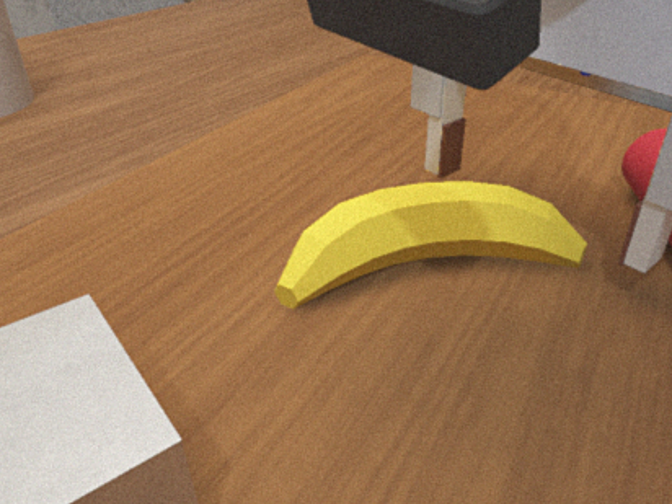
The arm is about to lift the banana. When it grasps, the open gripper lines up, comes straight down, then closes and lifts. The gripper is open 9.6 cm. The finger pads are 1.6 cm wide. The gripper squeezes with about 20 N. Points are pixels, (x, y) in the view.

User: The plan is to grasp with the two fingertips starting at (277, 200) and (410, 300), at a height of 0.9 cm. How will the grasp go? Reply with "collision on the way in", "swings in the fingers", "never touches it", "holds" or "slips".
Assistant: holds
